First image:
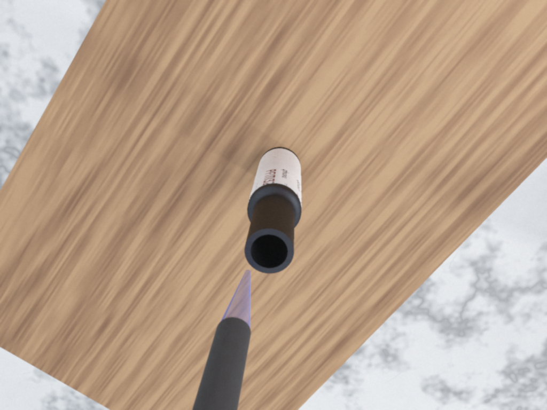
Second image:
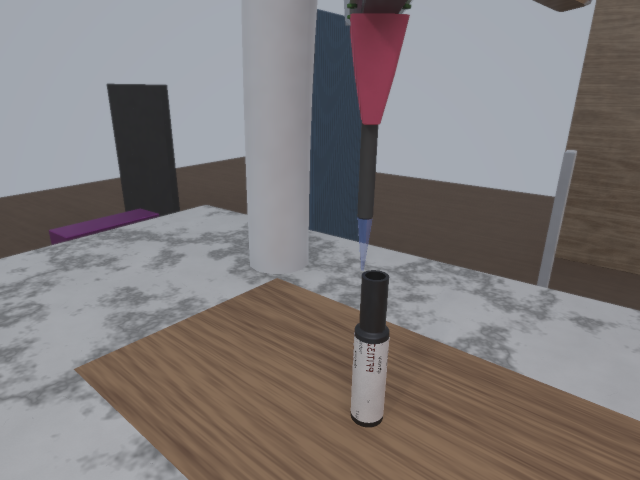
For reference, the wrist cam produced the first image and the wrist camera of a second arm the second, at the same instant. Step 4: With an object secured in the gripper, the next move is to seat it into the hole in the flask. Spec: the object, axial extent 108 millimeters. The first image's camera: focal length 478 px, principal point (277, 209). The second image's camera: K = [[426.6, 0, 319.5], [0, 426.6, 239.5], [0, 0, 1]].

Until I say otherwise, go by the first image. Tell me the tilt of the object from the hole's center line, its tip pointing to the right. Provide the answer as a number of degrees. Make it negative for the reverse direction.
+0.9
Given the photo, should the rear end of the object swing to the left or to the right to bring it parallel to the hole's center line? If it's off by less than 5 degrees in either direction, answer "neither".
neither
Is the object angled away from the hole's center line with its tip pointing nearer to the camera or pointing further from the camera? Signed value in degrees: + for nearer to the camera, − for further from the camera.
0.0
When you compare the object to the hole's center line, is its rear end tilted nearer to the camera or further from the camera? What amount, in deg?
0.0 degrees
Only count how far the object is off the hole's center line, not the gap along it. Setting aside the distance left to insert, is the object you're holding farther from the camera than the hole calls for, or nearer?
Farther
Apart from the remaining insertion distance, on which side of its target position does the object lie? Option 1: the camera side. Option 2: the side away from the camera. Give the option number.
2
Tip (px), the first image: (247, 271)
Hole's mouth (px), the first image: (269, 251)
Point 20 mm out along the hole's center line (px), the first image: (265, 281)
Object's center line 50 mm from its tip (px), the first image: (224, 372)
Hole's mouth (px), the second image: (375, 275)
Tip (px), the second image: (362, 270)
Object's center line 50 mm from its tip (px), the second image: (366, 189)
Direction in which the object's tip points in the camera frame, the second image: [-0.02, 0.95, 0.33]
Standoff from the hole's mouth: 0.2 mm
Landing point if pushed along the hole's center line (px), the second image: (362, 270)
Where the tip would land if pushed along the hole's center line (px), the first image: (248, 271)
